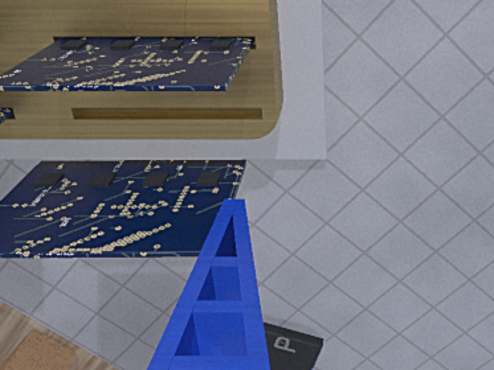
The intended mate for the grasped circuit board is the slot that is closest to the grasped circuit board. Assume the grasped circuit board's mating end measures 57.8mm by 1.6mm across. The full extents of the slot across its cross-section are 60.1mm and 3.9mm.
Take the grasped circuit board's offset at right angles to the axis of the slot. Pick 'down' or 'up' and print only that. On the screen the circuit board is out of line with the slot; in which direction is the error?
down

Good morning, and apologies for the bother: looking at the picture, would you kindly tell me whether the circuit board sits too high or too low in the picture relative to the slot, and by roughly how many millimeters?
Too low, by 5 mm
